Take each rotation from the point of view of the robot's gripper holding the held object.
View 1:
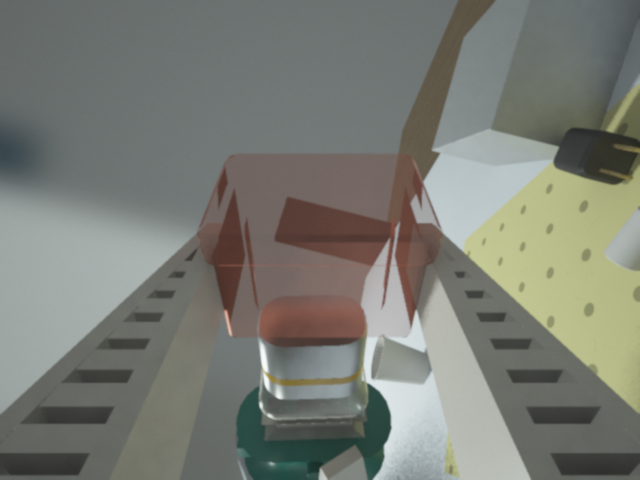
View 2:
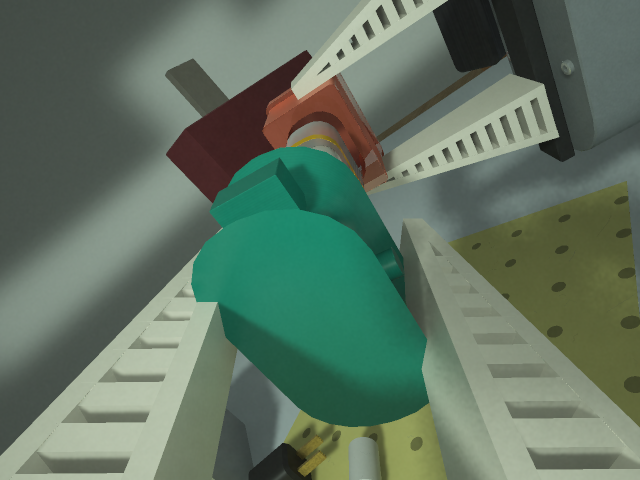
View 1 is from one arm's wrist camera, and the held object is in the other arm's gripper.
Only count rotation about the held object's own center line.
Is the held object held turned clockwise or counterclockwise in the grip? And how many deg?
Counterclockwise, 29 deg
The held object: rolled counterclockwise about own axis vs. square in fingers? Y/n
Yes
